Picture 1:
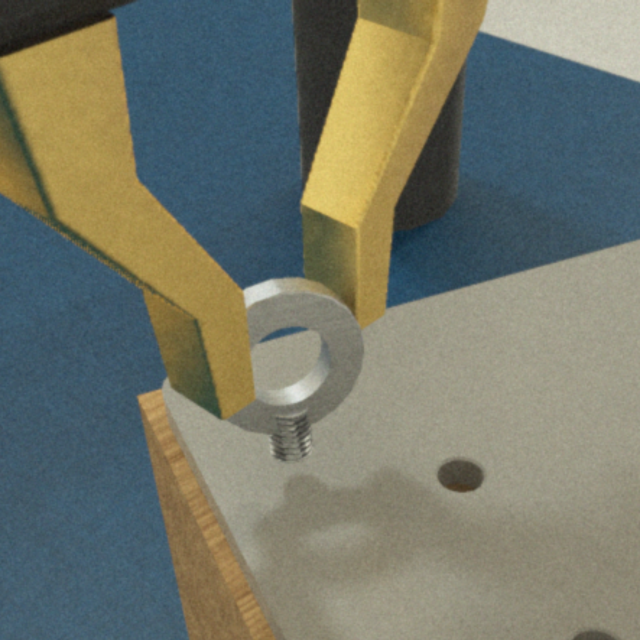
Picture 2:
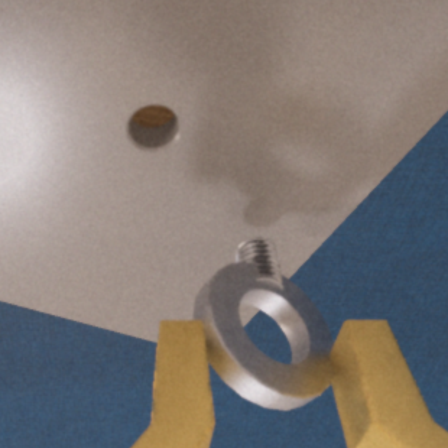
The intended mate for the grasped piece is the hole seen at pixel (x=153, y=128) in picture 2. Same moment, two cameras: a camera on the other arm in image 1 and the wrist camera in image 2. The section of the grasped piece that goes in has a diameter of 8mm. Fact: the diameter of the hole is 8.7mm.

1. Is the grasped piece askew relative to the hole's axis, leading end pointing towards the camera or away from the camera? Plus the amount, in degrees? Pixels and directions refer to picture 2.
Towards, 3 degrees
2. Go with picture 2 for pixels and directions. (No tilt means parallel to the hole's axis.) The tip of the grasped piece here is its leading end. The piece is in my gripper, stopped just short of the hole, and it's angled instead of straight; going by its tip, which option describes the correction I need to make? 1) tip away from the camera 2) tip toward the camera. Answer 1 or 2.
1
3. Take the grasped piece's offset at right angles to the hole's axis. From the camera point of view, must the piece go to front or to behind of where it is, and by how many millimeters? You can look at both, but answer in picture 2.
To front, 27.0 mm
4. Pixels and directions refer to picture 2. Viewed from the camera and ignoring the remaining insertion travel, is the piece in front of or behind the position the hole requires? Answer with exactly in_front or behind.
behind
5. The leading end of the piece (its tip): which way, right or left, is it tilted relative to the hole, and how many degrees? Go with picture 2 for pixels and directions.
Right, 3°
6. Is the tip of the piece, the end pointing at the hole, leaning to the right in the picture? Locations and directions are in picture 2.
Yes
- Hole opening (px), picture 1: (460,474)
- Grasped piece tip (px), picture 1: (291,450)
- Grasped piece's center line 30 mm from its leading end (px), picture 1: (278,303)
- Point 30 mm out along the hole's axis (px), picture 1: (473,340)
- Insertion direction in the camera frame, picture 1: [0.01, 0.69, 0.72]
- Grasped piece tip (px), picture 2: (256,250)
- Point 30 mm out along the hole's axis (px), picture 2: (163,254)
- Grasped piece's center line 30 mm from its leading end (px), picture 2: (272,385)
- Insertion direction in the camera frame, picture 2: [0.00, -0.79, 0.62]
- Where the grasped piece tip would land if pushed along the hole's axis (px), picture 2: (252,228)
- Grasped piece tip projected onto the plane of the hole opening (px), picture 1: (293,474)
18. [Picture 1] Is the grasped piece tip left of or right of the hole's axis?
Left
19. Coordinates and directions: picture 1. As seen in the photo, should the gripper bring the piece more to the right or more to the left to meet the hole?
It should bring it more to the right.
